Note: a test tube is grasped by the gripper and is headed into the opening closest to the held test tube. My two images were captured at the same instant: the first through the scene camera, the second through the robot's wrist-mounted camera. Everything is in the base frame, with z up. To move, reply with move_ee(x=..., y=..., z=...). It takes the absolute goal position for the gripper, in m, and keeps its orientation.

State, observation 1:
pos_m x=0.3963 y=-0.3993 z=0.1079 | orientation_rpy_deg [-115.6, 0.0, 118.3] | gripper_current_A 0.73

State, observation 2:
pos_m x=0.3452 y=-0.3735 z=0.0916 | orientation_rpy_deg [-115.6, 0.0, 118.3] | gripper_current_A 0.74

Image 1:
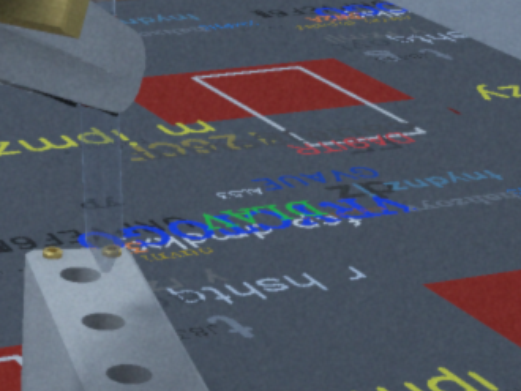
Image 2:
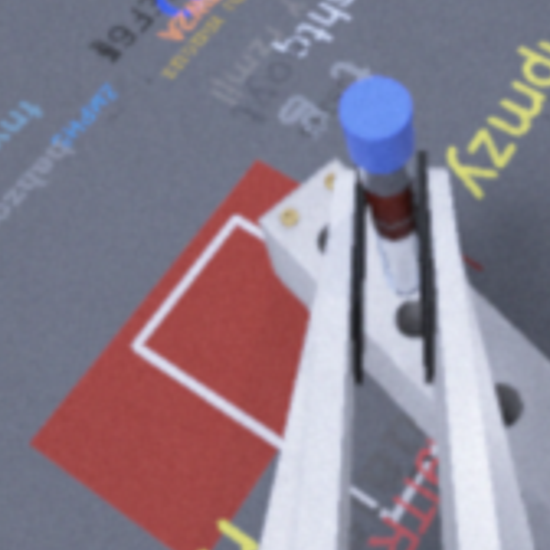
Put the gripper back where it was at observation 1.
move_ee(x=0.3963, y=-0.3993, z=0.1079)
